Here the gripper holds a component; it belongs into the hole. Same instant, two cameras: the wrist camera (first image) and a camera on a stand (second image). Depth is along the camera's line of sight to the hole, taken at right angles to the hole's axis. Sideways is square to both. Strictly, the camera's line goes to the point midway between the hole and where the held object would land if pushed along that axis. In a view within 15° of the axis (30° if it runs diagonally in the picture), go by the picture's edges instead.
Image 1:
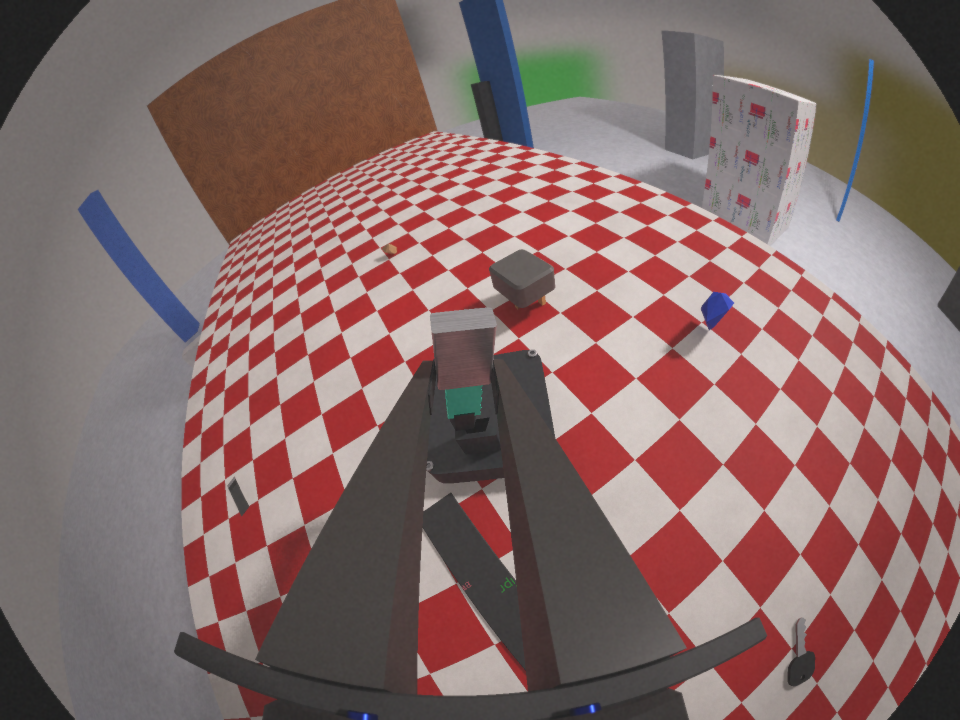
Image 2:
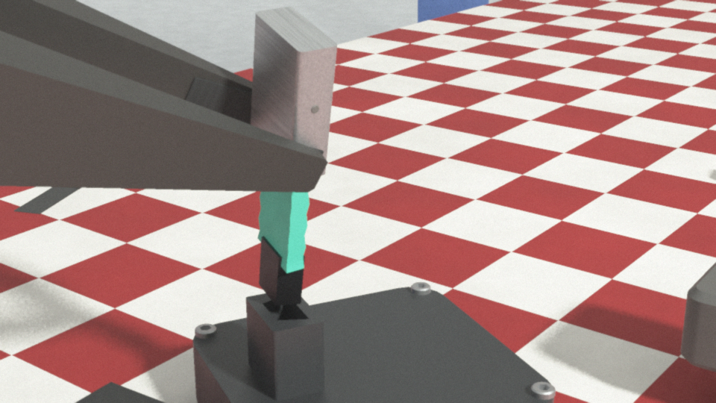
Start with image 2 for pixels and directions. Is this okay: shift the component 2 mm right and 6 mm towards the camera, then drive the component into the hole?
No. Swing the component's back end 4° left and 14° away from the camera, pivoting on its tip. Turn it 8° clockwise, as seen from its back end. Then make that move, and guide it straight in.
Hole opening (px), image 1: x=475, y=426
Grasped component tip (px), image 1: x=463, y=424
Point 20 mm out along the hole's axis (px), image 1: x=466, y=408
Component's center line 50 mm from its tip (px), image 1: x=463, y=371
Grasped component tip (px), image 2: x=277, y=292
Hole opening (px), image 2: x=283, y=309
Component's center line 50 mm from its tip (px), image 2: x=287, y=140
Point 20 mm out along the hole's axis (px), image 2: x=281, y=242
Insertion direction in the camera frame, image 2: [0.00, 0.94, 0.35]
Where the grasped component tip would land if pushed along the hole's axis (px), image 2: x=277, y=300
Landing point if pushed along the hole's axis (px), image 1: x=465, y=426
